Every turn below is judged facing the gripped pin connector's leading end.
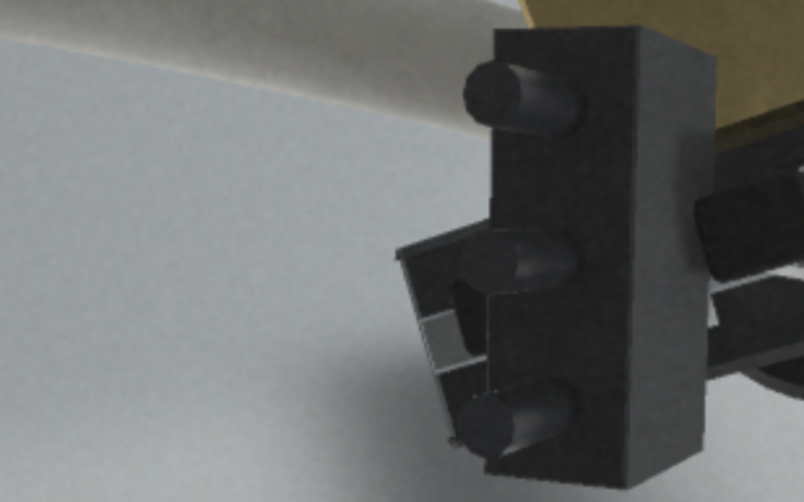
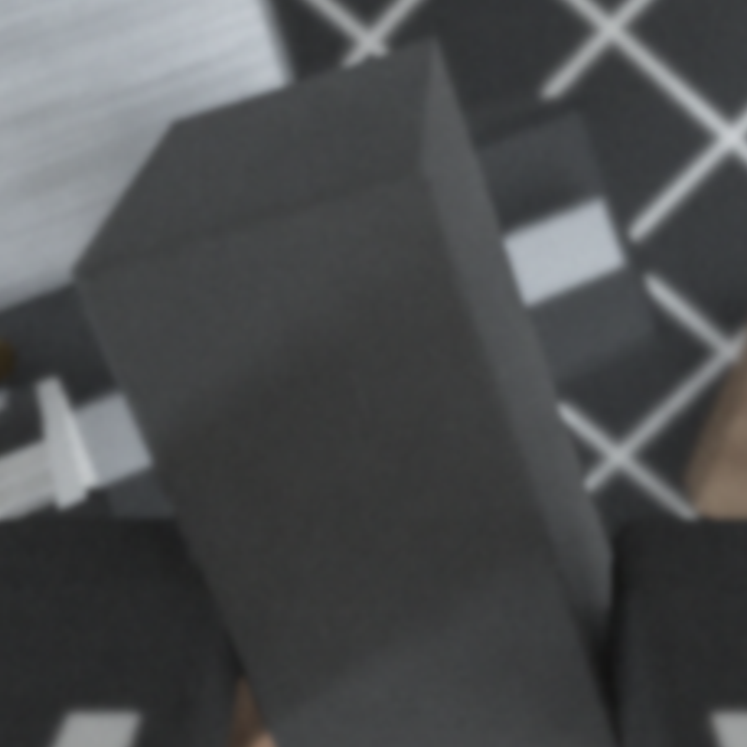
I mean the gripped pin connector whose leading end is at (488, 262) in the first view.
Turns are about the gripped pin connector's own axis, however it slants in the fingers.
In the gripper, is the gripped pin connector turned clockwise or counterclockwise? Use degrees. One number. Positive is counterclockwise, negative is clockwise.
-19
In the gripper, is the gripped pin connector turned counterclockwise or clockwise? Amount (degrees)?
19° clockwise
